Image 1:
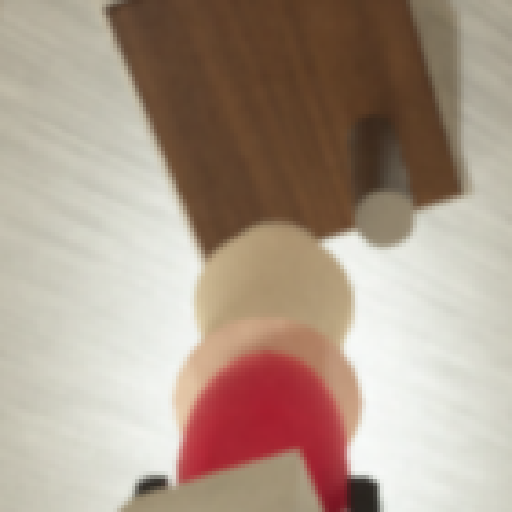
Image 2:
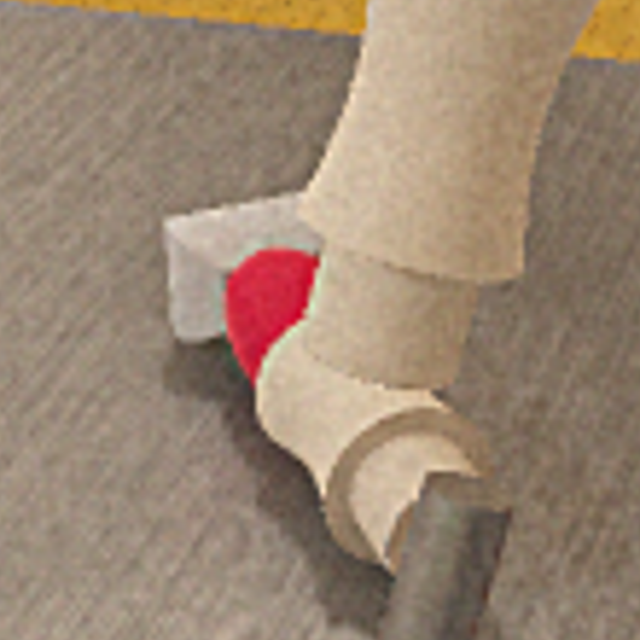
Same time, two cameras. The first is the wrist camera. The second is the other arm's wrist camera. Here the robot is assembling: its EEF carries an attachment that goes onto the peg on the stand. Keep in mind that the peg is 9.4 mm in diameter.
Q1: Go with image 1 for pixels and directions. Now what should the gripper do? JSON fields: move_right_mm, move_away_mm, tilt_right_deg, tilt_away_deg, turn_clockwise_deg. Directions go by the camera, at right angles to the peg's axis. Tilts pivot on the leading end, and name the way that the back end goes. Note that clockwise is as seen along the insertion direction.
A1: {"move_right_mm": 17.0, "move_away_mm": -5.2, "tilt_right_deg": 0, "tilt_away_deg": 0, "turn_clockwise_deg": 0}
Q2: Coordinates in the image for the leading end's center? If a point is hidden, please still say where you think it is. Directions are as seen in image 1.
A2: [276, 271]
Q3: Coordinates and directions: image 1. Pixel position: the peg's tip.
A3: [385, 219]
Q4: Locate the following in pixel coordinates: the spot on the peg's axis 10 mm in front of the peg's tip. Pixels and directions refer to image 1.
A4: [388, 243]
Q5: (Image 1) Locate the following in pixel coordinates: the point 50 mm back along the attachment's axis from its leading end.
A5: [265, 439]
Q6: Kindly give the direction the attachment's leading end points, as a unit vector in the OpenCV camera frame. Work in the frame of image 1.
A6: [0.00, -0.49, 0.87]
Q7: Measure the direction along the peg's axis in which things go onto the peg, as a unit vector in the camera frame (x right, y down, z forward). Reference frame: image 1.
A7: [0.00, -0.49, 0.87]
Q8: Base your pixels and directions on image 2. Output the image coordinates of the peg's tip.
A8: [470, 490]
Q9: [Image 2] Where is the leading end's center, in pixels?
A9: [376, 360]
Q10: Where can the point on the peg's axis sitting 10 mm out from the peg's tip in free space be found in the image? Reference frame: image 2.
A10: [498, 395]
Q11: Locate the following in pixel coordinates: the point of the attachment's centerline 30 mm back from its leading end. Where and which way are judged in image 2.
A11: [455, 76]
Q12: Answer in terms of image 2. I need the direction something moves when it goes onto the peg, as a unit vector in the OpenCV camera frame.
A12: [-0.26, 0.91, 0.31]
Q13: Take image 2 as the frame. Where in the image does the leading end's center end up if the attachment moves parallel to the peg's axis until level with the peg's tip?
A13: [360, 417]
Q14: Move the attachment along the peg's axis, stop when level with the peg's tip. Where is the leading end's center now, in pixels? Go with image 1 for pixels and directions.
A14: [277, 256]
